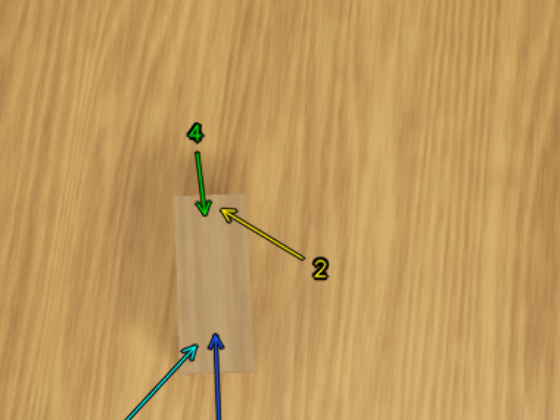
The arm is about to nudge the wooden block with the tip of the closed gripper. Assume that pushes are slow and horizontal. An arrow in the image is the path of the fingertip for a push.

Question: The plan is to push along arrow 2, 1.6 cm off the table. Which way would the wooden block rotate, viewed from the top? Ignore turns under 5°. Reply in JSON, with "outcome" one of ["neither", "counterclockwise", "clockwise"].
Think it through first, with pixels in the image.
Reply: The push goes from (302, 258) to (222, 210).
In the image, it goes mostly left.
The center of mass is at (214, 288).
The push's line passes above the center of mass.
Pushing left, above the center of mass, turns it counterclockwise.
Answer: {"outcome": "counterclockwise"}
